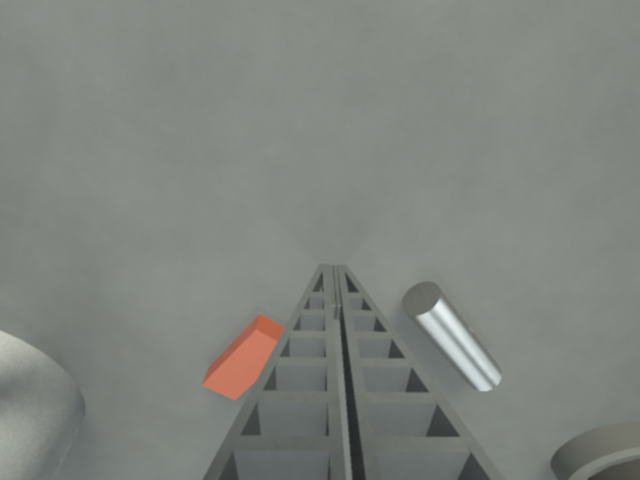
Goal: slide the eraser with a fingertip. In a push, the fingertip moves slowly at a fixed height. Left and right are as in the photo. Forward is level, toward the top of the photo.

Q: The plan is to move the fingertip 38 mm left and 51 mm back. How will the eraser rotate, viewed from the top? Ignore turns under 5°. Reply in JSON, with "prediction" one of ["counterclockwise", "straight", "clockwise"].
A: {"prediction": "straight"}
